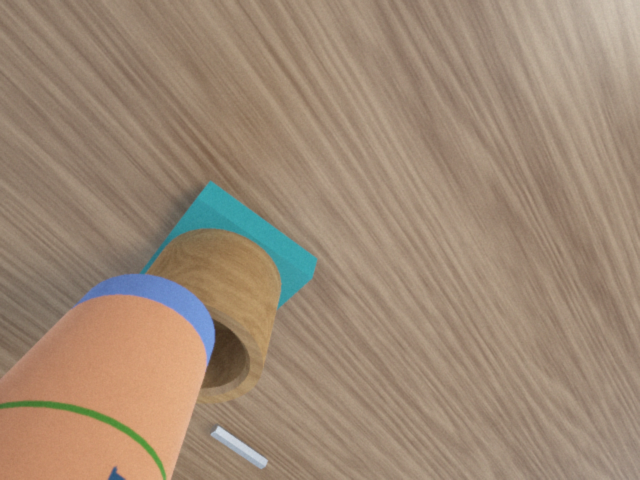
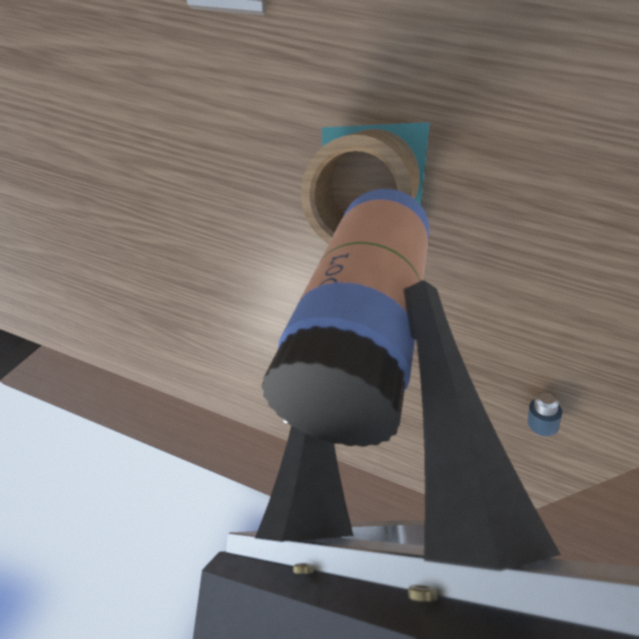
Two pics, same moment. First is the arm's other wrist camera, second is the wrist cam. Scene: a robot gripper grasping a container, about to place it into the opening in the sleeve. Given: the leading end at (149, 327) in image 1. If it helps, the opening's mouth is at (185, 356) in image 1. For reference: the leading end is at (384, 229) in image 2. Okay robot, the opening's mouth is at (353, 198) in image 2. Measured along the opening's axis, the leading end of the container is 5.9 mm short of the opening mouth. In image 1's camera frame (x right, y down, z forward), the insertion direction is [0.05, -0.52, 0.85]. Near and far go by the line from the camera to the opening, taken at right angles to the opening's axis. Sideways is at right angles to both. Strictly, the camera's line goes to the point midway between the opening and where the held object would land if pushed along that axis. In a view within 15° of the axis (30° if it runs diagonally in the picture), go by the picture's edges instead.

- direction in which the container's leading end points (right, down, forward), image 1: [-0.07, -0.38, 0.92]
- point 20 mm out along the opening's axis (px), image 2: (341, 210)
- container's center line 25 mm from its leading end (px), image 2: (375, 259)
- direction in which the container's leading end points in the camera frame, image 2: [0.30, -0.67, 0.68]
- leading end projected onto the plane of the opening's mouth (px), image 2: (386, 225)
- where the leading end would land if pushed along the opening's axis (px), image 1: (158, 313)
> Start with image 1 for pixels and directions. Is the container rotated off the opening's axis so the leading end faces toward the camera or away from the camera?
away
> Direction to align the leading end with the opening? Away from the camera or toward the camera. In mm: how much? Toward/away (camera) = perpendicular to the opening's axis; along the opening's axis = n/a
14 mm away
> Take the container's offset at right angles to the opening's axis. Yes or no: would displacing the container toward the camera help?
No
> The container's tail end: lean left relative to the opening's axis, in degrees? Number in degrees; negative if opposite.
-1
